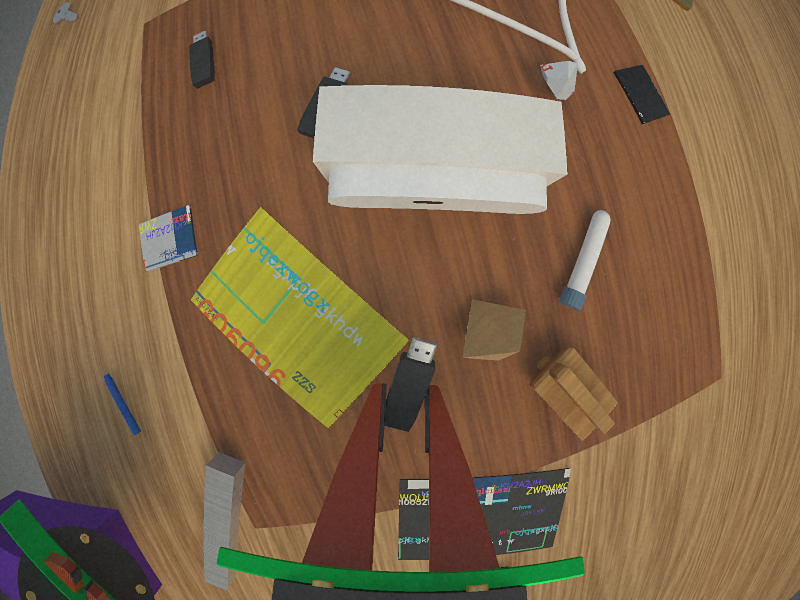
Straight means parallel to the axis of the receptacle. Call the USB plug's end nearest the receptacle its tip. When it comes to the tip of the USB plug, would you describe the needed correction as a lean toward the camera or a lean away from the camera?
Away
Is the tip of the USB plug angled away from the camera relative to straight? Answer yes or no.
no
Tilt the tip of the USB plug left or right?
Left
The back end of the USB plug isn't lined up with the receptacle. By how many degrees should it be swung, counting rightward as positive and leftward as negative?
+15.9°
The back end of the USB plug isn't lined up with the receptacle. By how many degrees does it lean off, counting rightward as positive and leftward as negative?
-15.9°
